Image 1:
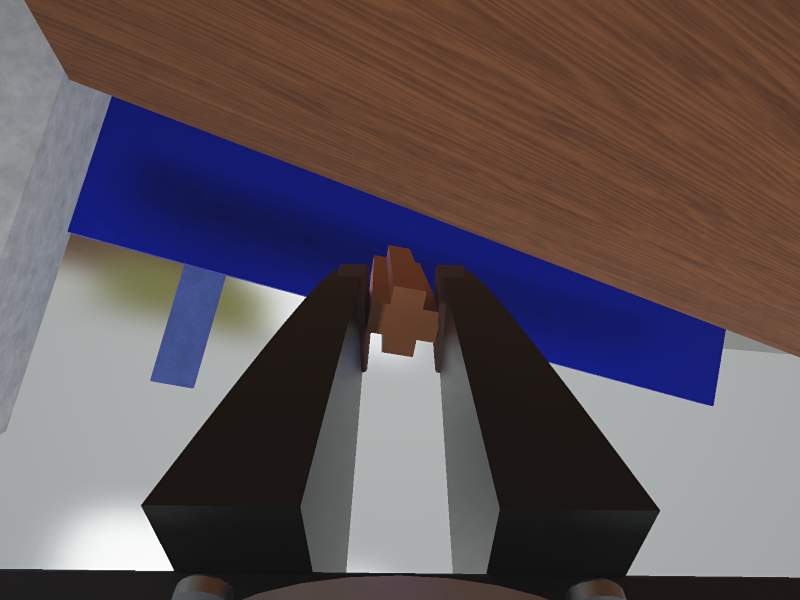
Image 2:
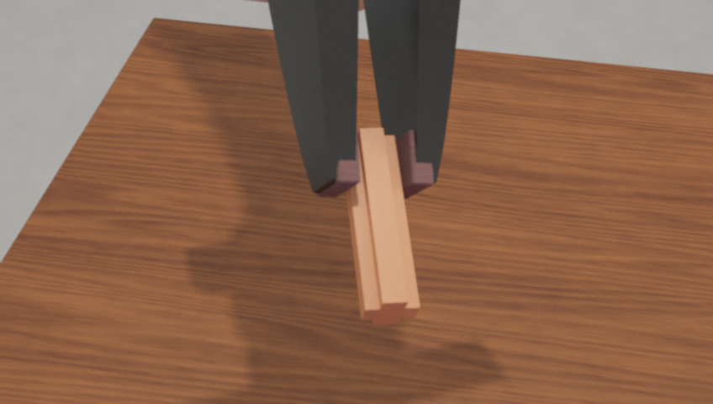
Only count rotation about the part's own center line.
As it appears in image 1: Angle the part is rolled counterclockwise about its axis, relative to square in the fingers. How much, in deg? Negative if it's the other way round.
-10
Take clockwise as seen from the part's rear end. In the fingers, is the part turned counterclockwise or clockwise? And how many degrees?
clockwise, 10°
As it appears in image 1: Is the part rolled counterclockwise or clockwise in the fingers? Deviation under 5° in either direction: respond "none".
clockwise
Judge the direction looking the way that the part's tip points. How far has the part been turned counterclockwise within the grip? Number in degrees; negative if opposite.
-10
